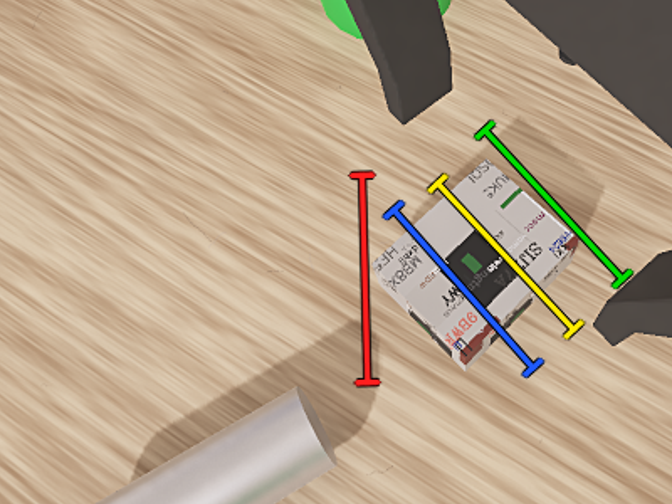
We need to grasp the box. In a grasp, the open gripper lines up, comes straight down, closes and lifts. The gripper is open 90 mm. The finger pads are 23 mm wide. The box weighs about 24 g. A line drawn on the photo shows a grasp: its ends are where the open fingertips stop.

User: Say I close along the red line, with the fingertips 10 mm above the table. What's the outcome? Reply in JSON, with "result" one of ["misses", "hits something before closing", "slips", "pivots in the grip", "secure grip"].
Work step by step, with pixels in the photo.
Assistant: Open fingertips: (362, 175) and (367, 382)
Way in: clear.
The fingers overlap it by 17 mm from their tips.
They meet a corner or a slope.
That's too steep for friction to hold.
Answer: {"result": "slips"}
